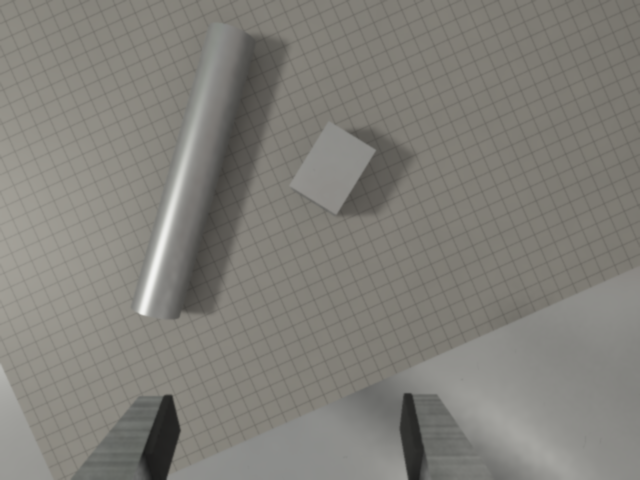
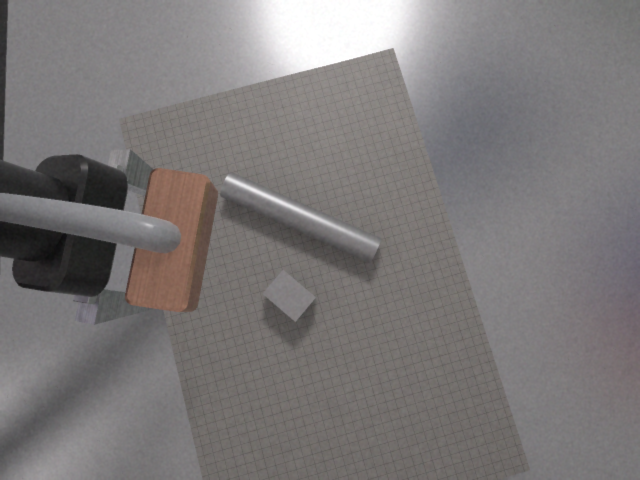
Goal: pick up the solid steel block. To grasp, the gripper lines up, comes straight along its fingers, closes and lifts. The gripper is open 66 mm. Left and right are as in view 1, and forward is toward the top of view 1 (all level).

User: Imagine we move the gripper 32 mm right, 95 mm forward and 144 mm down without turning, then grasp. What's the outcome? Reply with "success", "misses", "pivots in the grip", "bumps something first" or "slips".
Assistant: bumps something first

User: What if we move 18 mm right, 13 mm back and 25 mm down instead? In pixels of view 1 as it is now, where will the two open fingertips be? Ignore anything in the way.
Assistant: (252, 421) and (441, 420)
